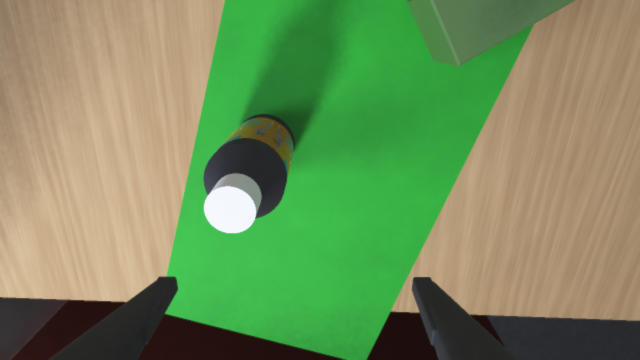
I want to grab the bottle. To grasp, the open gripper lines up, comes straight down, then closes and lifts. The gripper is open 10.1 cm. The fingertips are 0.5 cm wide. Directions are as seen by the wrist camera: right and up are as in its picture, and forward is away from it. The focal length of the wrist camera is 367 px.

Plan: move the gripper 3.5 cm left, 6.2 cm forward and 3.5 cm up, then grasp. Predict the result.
It's held firmly, and lifts cleanly.

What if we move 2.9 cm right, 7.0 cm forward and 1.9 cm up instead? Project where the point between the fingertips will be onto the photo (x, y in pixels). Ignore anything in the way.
[349, 220]

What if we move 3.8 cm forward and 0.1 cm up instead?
[299, 261]

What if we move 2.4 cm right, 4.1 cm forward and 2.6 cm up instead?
[343, 214]

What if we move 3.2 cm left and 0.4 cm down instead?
[221, 291]
